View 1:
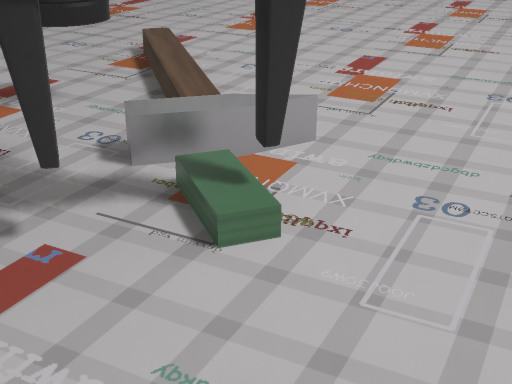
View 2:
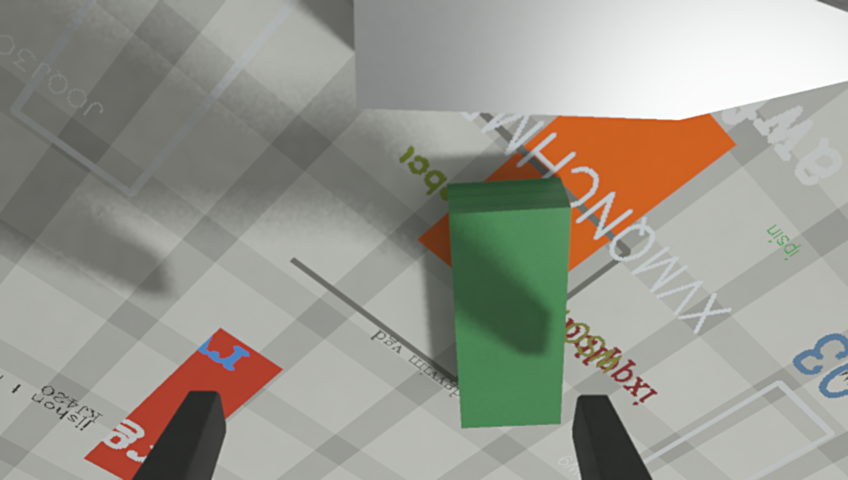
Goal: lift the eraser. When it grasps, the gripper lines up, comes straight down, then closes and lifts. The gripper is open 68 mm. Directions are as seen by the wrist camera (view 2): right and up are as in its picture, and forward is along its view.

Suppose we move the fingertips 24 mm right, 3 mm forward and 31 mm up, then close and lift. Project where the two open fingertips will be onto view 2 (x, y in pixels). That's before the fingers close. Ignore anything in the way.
(350, 248) and (692, 251)

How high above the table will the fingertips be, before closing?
8 mm

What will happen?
It's held firmly, and lifts cleanly.
